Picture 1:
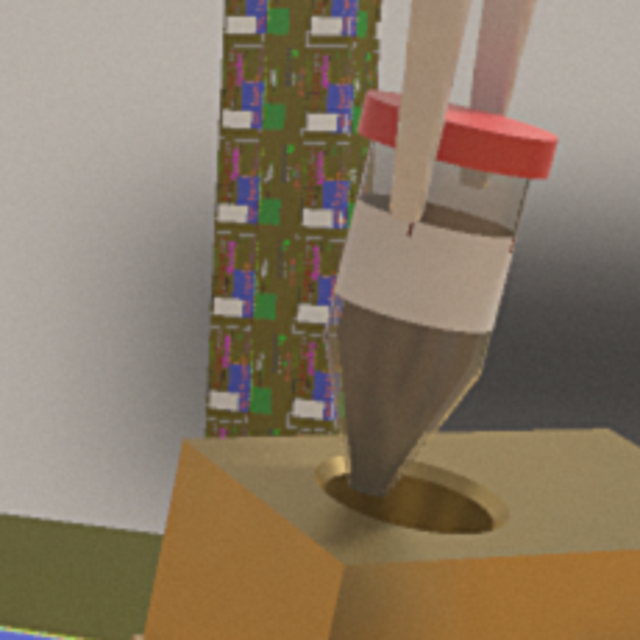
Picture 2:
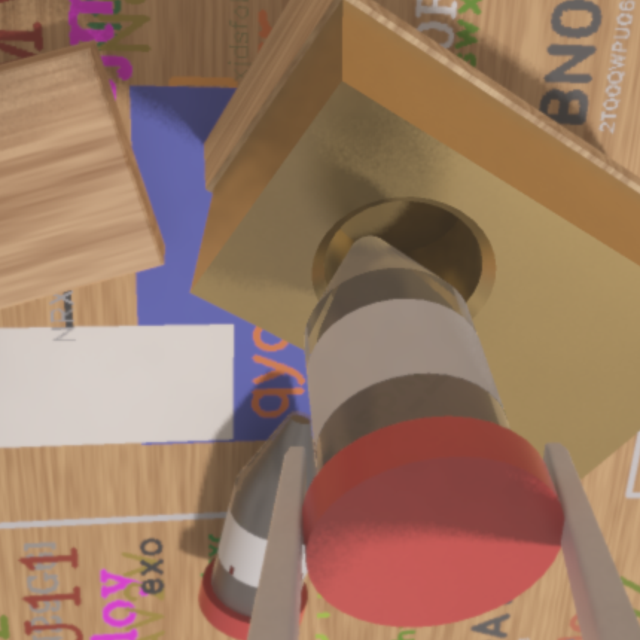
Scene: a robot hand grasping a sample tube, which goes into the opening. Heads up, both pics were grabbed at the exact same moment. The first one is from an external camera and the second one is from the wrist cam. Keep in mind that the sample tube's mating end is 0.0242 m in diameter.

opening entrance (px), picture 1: (411, 493)
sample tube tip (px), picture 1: (367, 489)
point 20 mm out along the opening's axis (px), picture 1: (439, 371)
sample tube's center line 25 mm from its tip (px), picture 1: (407, 332)
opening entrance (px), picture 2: (403, 275)
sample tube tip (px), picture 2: (368, 251)
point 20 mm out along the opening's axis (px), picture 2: (410, 354)
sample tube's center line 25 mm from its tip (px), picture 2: (391, 351)
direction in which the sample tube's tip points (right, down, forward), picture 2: [-0.10, -0.57, 0.81]
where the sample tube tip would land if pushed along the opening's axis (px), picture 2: (368, 250)
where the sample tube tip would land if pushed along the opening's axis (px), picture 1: (366, 492)

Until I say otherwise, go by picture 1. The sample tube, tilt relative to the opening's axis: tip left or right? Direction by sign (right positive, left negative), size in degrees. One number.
-2

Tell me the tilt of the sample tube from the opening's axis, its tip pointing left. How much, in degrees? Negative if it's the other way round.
2

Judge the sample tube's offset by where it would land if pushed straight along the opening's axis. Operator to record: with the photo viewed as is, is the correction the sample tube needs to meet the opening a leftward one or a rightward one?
Rightward

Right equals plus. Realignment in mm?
7 mm

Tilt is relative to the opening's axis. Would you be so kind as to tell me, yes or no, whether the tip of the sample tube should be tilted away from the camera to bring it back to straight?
Yes

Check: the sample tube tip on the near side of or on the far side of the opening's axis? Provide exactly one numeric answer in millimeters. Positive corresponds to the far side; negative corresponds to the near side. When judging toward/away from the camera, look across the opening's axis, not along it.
-4
